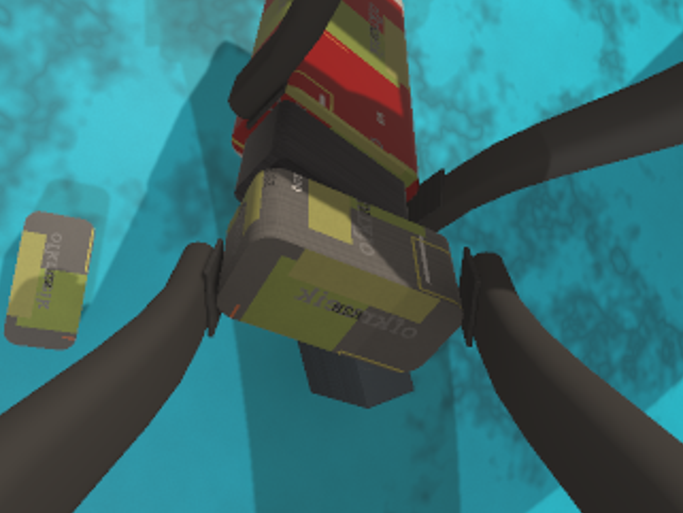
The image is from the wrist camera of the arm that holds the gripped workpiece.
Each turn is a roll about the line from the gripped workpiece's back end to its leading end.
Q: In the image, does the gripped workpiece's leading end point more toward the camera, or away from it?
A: Away
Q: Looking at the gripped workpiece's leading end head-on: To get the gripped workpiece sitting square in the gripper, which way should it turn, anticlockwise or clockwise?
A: Clockwise
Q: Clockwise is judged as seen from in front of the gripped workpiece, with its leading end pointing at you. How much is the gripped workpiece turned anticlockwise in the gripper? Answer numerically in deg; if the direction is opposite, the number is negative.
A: 27
